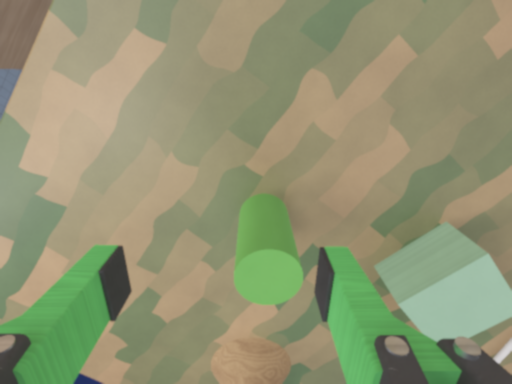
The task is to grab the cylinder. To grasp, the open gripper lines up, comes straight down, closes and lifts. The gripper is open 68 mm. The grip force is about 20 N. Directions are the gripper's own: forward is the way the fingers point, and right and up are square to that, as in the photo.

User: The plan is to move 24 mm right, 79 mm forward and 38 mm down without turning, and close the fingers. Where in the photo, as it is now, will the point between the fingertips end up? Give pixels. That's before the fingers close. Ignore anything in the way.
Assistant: (271, 240)

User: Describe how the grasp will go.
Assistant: It's held firmly, and lifts cleanly.
